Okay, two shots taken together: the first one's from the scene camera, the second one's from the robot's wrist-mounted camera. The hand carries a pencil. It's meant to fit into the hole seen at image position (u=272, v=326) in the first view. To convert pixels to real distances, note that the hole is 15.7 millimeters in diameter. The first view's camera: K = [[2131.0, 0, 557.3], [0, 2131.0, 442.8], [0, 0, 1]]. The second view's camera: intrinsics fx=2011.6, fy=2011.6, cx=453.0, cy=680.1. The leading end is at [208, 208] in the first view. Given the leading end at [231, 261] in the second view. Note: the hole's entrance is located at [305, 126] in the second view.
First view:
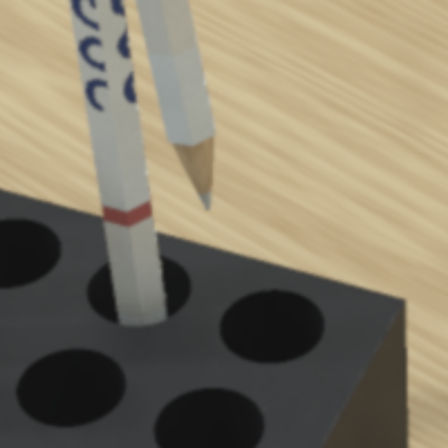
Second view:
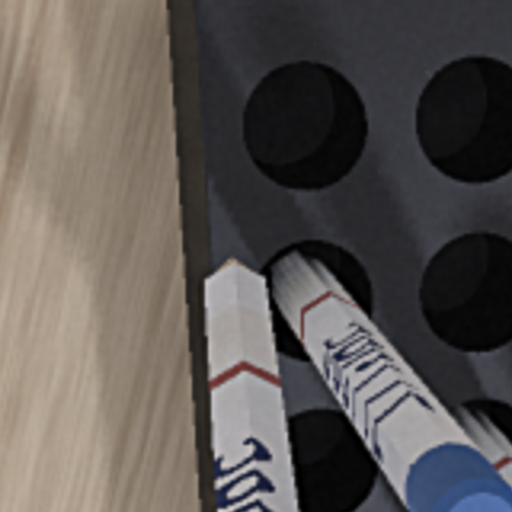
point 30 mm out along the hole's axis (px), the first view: [259, 172]
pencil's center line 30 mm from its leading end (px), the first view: [169, 34]
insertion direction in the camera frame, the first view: [-0.04, 0.67, 0.75]
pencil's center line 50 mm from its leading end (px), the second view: [246, 407]
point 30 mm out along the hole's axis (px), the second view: [338, 151]
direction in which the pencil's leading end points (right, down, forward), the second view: [-0.12, -0.48, 0.87]
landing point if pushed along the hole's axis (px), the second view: [225, 249]
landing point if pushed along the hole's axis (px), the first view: [213, 254]
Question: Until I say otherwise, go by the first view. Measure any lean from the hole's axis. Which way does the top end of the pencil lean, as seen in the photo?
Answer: Left
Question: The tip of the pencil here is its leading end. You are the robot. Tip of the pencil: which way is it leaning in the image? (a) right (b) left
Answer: a
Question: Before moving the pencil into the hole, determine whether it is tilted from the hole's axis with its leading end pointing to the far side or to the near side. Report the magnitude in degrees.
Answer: near side, 7°
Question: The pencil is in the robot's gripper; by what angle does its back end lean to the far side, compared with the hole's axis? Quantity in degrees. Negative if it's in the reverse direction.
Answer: +7
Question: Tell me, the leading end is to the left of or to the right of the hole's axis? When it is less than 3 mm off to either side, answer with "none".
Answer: left
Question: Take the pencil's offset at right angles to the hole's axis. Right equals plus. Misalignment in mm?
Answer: -8 mm
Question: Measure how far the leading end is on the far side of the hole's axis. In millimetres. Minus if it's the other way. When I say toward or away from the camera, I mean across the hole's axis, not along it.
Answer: +17
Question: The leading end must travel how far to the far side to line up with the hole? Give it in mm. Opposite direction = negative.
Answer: -17
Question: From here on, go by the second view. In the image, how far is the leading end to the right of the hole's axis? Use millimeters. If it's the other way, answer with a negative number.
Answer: -11
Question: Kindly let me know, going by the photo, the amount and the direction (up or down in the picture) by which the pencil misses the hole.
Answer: Down, 15 mm
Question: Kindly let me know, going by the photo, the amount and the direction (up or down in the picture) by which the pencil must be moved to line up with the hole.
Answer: Up, 15 mm
